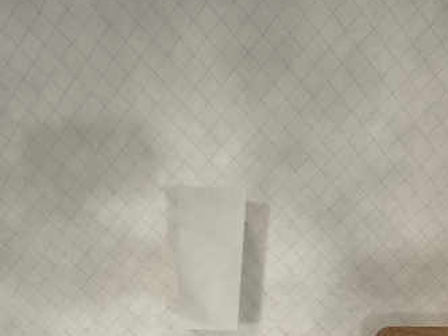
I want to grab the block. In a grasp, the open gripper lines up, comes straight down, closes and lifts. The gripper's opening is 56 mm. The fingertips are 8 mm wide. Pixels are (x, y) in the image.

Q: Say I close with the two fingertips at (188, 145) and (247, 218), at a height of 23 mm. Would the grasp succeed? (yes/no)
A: no
